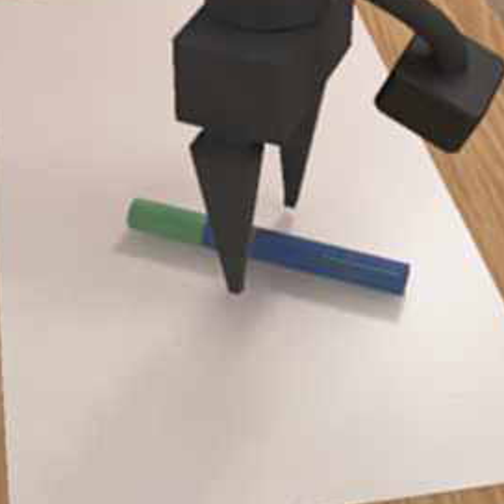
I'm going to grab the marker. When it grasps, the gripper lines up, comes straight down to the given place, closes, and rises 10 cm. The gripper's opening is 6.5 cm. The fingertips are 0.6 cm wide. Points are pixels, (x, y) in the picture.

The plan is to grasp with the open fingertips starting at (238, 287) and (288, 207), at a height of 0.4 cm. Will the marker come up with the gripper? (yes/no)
yes
